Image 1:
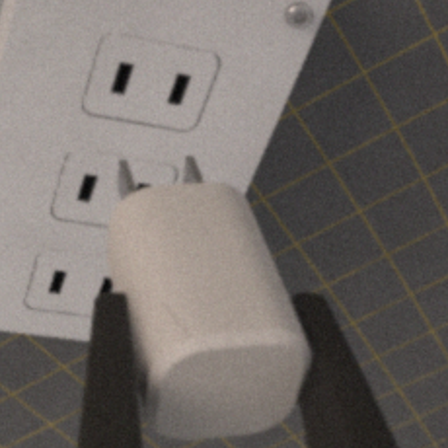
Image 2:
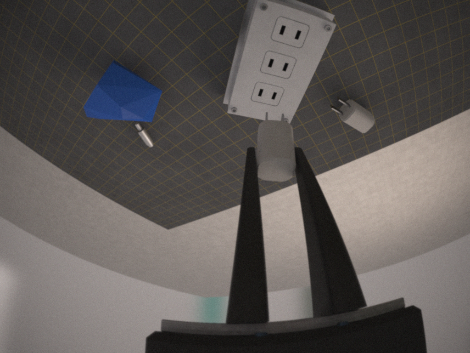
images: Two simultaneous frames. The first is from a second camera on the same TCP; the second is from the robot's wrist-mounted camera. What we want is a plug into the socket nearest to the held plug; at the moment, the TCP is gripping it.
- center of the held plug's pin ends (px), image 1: [154, 169]
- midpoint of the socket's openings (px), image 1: [150, 84]
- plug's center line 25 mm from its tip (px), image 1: [184, 255]
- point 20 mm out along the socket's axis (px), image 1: [163, 137]
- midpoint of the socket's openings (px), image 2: [267, 94]
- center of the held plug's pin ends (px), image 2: [274, 115]
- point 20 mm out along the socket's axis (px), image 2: [269, 106]
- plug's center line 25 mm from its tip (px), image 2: [275, 137]
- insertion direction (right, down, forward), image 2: [0.03, -0.79, 0.61]
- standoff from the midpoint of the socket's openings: 31.3 mm
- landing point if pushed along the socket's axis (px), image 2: [270, 94]
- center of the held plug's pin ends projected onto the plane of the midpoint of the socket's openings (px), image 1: [136, 82]
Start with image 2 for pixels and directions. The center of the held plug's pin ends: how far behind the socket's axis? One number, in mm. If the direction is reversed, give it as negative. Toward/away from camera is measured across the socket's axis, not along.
1.1
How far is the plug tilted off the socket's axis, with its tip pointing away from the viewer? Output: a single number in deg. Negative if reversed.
0
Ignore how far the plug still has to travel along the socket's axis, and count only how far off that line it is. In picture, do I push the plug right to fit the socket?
No
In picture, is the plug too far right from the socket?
Yes
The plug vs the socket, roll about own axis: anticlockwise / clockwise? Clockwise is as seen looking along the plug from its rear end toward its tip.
anticlockwise
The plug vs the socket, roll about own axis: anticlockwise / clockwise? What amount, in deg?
13 degrees anticlockwise
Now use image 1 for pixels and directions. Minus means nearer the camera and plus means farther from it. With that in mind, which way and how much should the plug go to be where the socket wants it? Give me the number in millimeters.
+1.1 mm
